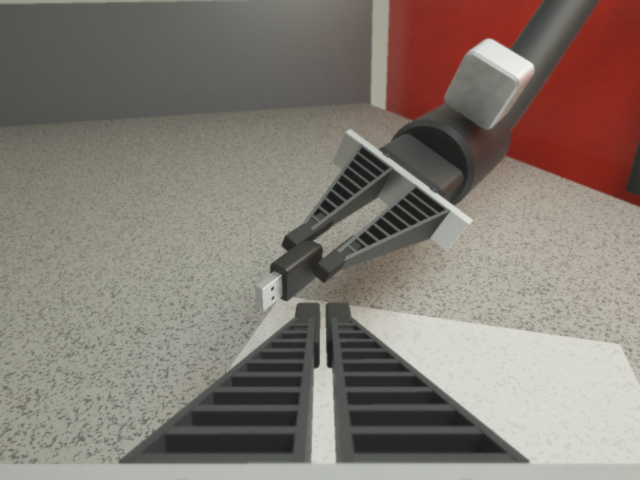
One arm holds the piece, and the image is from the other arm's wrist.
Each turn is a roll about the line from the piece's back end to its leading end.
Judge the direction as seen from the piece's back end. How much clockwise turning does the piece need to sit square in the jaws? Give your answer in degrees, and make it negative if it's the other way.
-19.4
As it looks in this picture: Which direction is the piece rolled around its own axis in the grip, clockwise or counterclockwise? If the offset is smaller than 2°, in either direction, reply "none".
counterclockwise
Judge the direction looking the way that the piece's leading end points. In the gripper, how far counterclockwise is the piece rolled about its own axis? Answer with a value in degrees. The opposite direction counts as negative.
-19.4
